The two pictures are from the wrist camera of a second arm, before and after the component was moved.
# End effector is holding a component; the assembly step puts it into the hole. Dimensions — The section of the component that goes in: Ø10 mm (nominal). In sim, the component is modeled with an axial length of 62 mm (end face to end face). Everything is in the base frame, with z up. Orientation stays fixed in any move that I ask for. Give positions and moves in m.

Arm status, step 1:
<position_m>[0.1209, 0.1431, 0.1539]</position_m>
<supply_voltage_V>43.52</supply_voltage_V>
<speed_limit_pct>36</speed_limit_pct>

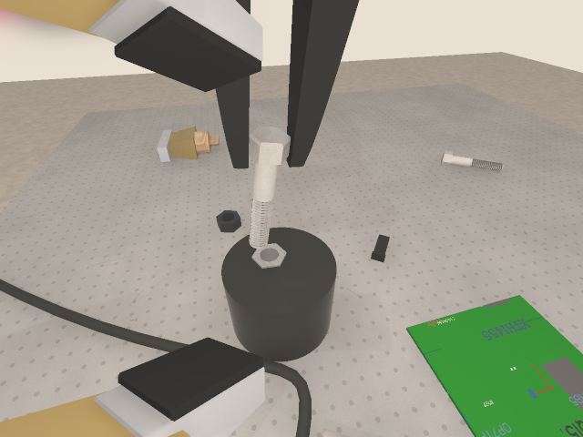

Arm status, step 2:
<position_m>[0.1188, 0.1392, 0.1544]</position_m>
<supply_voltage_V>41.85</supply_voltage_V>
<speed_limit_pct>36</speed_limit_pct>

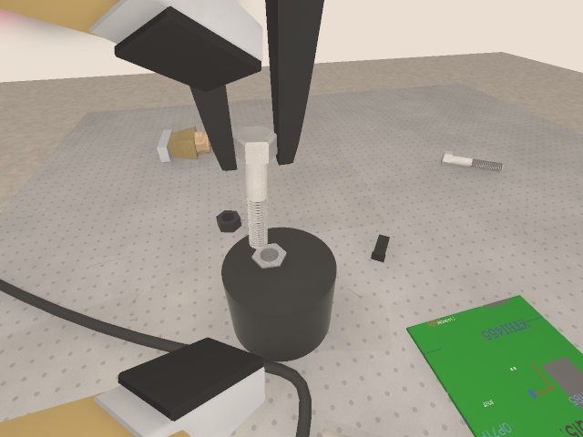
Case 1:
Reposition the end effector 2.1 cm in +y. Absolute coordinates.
[0.1188, 0.1602, 0.1544]
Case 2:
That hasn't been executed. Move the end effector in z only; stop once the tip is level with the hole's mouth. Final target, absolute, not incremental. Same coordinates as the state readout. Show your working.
Now at [0.1188, 0.1392, 0.1544]
Move by [0.0000, 0.0000, -0.0182]
x: 0.1188 + 0.0000 = 0.1188
y: 0.1392 + 0.0000 = 0.1392
z: 0.1544 - 0.0182 = 0.1362
Answer: [0.1188, 0.1392, 0.1362]
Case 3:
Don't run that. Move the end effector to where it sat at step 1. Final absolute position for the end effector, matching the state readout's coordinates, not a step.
[0.1209, 0.1431, 0.1539]
